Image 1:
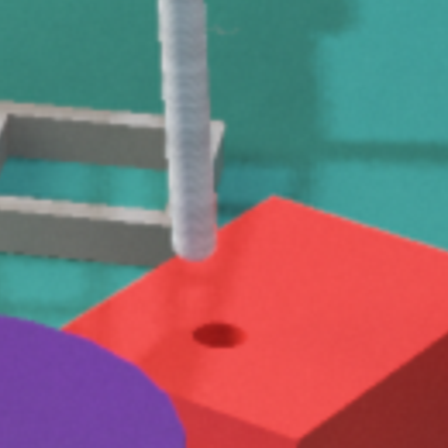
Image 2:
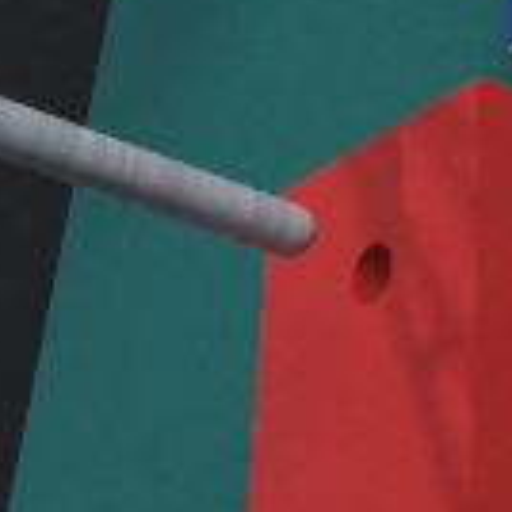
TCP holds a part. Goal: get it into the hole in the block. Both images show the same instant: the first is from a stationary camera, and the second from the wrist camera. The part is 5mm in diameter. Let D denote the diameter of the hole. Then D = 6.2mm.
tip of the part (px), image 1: (196, 259)
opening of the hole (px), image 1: (219, 335)
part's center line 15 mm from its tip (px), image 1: (189, 137)
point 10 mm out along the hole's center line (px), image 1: (221, 254)
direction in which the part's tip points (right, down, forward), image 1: [0.08, 0.96, 0.28]
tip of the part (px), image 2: (310, 238)
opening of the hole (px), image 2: (371, 274)
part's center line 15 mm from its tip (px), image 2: (165, 186)
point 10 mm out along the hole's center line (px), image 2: (275, 247)
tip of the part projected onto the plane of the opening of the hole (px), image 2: (392, 262)
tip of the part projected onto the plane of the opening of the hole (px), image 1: (194, 327)
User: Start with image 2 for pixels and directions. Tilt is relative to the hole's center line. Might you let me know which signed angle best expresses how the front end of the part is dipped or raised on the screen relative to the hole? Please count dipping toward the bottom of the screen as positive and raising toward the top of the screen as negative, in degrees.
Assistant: +4°
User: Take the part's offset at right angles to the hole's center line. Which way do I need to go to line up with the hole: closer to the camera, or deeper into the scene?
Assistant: Deeper into the scene.
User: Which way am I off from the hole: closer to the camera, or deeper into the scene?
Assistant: Closer to the camera.
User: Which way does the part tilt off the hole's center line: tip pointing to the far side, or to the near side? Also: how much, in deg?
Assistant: 2 deg to the far side
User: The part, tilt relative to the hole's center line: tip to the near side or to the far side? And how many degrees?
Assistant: 2 deg to the far side
